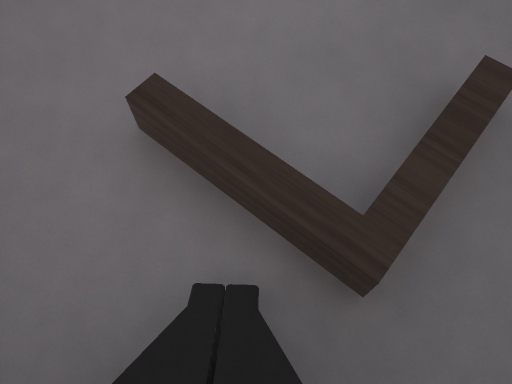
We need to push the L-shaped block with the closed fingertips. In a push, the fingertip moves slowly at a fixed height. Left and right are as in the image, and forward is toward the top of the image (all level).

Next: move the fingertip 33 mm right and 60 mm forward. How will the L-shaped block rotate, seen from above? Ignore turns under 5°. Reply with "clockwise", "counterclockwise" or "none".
clockwise

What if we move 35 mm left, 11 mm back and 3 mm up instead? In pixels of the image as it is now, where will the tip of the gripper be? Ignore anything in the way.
(100, 339)

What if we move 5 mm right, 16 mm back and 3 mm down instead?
(242, 358)

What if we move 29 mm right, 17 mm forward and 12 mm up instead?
(325, 233)
